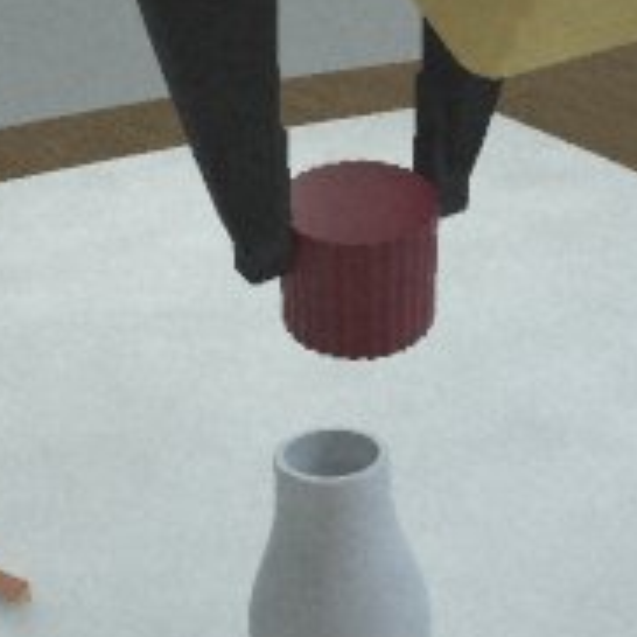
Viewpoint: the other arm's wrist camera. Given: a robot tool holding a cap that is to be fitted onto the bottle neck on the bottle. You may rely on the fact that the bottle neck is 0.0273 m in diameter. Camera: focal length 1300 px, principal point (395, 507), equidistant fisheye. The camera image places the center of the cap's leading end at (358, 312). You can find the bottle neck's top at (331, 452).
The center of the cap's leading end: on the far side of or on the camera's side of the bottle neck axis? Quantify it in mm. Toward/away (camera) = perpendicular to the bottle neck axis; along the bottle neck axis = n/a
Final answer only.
far side, 12.9 mm
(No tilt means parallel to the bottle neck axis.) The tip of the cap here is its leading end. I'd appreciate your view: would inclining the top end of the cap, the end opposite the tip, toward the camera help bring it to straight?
No
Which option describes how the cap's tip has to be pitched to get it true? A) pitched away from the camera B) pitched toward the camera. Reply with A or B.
B
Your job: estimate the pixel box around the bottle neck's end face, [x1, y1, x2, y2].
[275, 426, 387, 481]
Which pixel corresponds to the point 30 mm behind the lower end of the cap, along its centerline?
(357, 202)
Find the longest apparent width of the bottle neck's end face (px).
113 px
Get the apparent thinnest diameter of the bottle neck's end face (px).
55 px
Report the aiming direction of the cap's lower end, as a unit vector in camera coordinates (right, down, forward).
[-0.01, 0.70, 0.71]
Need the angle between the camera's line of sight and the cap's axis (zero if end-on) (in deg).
53°
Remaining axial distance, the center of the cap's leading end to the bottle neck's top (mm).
29.3 mm
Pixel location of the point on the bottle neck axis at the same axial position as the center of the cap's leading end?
(325, 337)
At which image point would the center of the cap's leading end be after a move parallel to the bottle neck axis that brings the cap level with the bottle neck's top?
(362, 425)
